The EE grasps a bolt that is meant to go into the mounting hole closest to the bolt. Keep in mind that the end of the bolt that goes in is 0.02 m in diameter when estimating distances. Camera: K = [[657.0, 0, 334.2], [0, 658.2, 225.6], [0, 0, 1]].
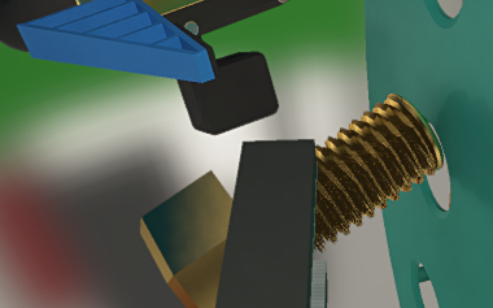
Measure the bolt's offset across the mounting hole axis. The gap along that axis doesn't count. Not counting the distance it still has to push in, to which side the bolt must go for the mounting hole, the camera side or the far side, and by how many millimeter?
To the far side, 8 mm.
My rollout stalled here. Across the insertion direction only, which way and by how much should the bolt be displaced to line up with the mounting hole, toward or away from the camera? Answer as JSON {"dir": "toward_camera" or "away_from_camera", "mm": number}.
{"dir": "away_from_camera", "mm": 8}
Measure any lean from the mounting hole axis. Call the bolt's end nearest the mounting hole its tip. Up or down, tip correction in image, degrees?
Down 21°
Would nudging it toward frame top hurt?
Yes
